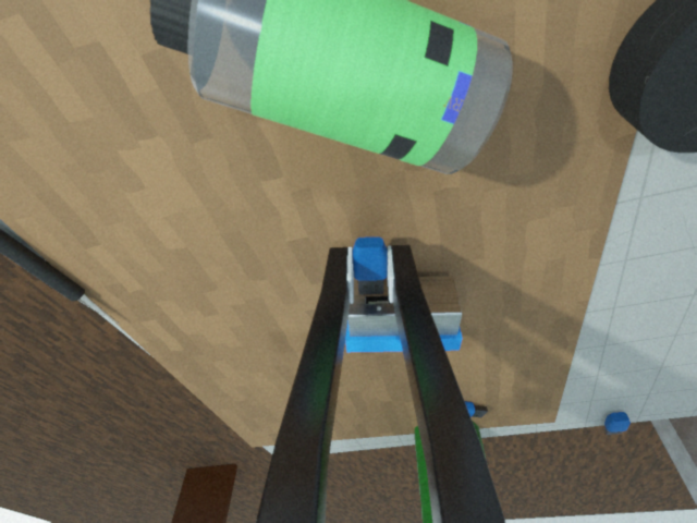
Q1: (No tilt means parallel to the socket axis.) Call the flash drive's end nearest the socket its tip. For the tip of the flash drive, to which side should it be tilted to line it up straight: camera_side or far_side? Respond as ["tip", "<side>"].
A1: ["tip", "far_side"]
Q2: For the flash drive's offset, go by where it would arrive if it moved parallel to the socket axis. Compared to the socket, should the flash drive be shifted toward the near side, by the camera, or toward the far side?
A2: Toward the near side, 2.6 mm.
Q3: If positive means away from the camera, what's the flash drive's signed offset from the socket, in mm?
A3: +2.6 mm
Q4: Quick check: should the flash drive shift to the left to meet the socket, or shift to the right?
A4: It should shift to the right.
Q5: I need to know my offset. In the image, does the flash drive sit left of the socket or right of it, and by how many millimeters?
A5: Left of it, 3.6 mm
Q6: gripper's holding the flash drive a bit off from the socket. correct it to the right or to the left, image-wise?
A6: to the right
